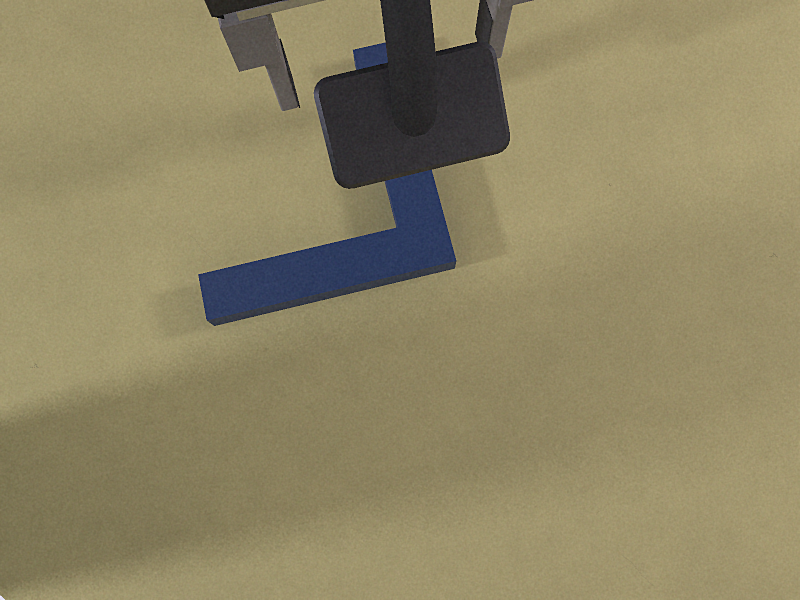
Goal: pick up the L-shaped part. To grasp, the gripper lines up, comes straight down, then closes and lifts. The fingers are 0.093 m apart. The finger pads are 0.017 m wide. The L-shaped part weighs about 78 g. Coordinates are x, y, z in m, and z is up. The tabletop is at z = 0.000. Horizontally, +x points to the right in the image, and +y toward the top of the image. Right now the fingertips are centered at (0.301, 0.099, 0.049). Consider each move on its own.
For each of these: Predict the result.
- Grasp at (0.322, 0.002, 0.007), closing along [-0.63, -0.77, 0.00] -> A finger catches its edge, and pushes it aside.
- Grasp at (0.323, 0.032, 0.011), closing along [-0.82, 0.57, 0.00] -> It's held firmly, and lifts cleanly.
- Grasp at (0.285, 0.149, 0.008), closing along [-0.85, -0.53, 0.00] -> The fingers miss it, and close on air.
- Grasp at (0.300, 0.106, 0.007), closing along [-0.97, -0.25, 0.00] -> It's held firmly, and lifts cleanly.
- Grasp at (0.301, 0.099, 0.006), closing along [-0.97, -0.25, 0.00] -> It's held firmly, and lifts cleanly.
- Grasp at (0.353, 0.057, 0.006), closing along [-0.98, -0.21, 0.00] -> A finger hits the L-shaped part on the way in.
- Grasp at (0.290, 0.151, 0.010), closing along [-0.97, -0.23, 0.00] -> The fingers miss it, and close on air.
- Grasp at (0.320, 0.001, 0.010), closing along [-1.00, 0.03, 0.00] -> A finger hits the L-shaped part on the way in.
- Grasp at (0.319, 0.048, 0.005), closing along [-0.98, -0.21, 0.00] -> It's held firmly, and lifts cleanly.
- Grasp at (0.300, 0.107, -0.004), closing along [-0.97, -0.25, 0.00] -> A finger hits the table on the way in.
